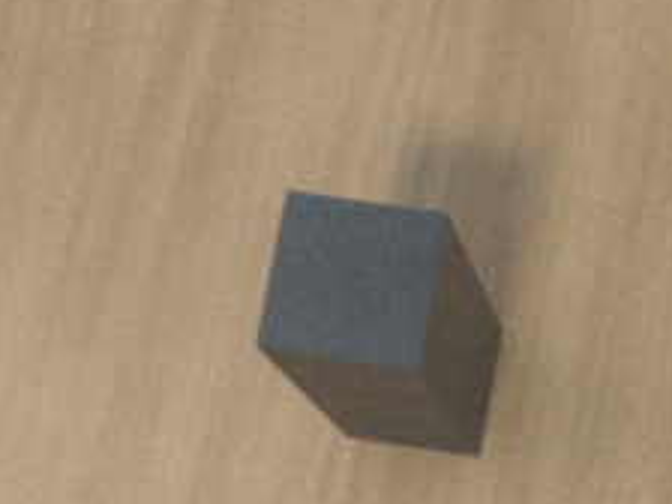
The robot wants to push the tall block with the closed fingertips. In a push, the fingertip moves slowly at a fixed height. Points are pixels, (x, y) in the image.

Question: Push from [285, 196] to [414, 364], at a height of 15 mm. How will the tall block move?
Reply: It slides along with almost no turn.
